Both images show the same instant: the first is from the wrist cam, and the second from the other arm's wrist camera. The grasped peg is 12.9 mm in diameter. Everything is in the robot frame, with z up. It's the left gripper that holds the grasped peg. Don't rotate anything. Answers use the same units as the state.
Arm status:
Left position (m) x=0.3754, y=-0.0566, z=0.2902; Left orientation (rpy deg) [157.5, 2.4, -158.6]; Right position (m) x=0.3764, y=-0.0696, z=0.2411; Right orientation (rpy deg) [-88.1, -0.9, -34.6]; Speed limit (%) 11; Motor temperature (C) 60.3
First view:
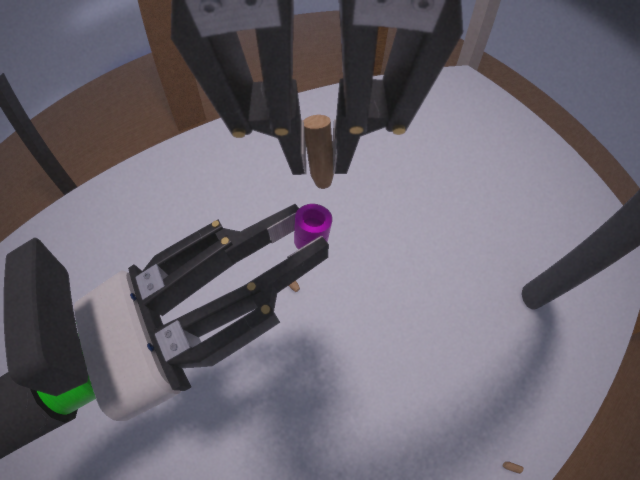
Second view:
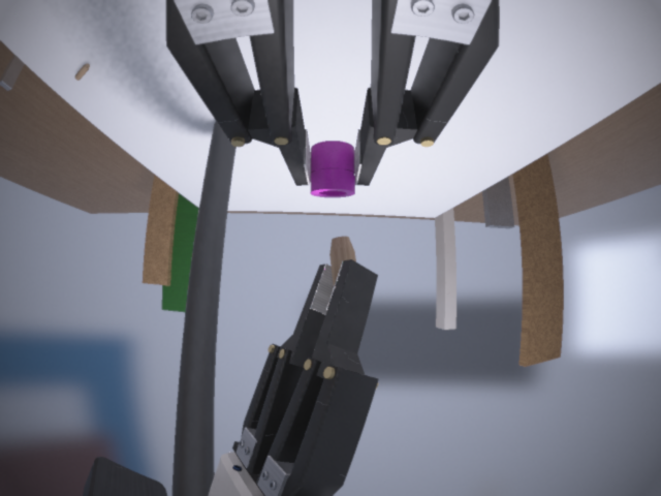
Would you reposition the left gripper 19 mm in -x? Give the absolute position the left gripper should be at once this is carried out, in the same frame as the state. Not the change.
x=0.3564, y=-0.0566, z=0.2902
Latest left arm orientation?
[157.5, 2.4, -158.6]
